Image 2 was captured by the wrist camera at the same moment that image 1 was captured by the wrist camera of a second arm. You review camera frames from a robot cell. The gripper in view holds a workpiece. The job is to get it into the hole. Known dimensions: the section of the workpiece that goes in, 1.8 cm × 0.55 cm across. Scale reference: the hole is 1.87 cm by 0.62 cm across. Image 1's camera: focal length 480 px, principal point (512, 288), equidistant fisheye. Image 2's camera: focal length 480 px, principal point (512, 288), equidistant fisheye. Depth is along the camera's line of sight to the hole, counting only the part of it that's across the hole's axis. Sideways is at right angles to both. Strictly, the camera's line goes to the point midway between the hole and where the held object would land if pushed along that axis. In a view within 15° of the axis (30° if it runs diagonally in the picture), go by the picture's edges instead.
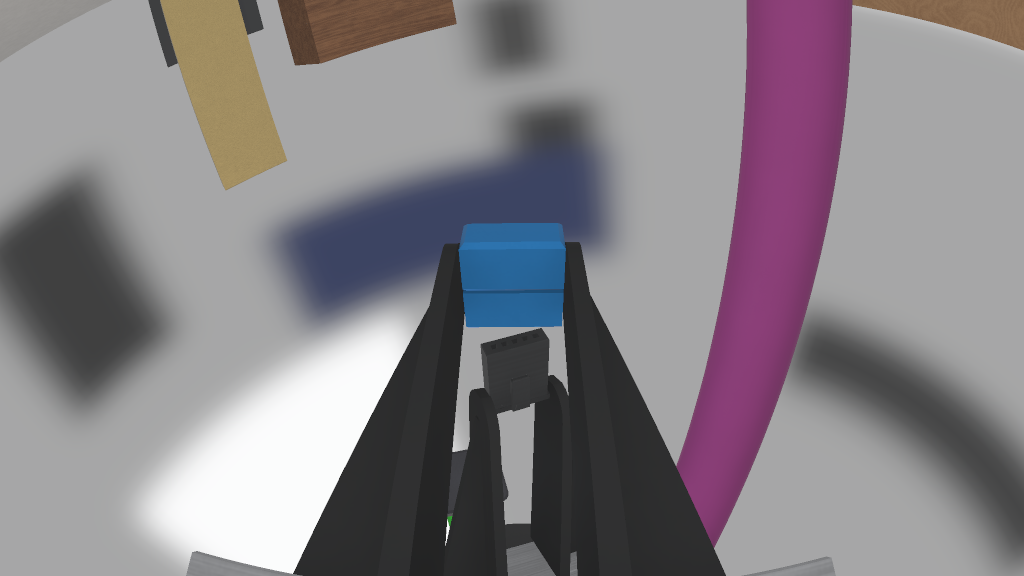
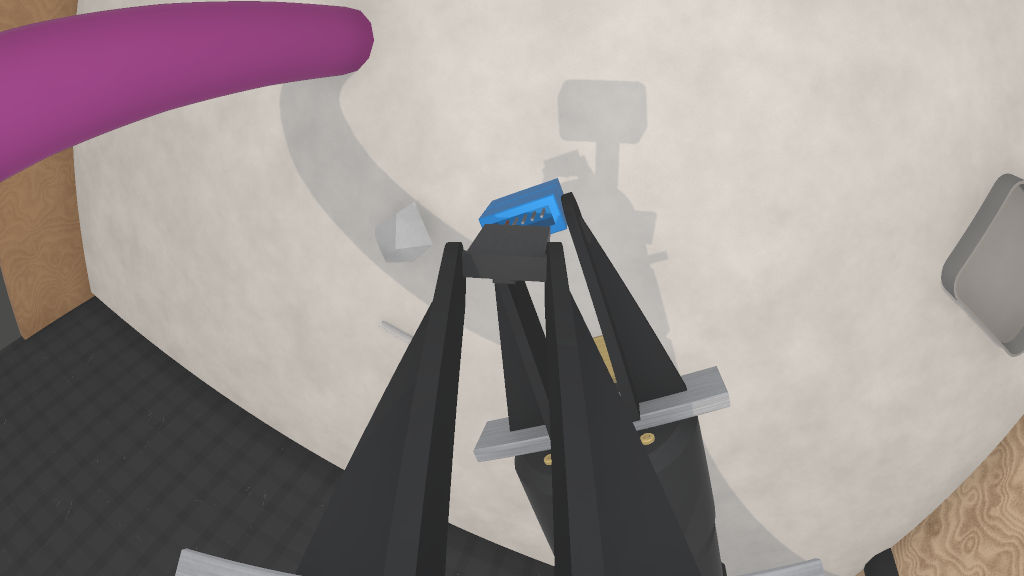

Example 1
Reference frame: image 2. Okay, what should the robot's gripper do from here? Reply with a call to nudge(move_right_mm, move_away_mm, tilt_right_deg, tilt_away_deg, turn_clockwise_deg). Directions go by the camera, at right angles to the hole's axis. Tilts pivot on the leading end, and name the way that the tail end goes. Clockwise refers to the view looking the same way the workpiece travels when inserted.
nudge(0.0, 0.0, 0, 0, -21)
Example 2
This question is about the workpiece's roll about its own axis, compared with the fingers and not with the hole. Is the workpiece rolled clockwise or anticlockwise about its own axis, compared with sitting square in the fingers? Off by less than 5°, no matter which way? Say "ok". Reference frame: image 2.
ok
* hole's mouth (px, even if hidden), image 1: (514, 313)
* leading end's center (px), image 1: (515, 341)
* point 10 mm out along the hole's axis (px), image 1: (515, 342)
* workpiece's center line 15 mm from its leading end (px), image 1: (515, 379)
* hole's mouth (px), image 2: (522, 224)
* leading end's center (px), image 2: (517, 234)
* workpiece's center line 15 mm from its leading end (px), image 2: (509, 253)
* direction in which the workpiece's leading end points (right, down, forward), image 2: [0.14, -0.41, 0.90]
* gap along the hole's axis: 9 mm
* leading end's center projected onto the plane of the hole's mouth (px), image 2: (521, 224)
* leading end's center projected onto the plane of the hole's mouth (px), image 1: (514, 313)
